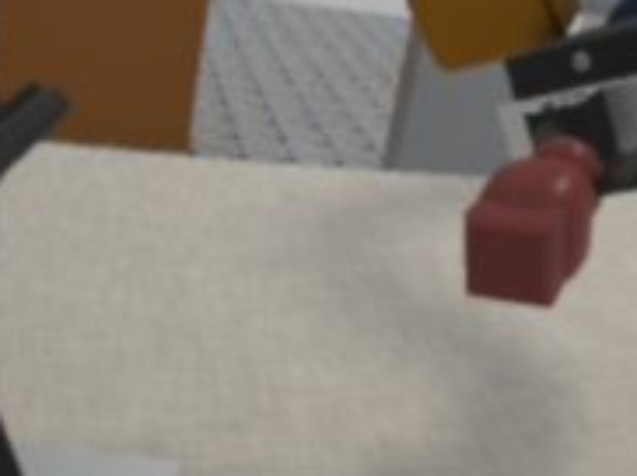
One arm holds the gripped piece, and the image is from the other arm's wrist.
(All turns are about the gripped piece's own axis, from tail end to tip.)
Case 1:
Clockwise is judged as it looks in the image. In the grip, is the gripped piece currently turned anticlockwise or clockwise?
clockwise
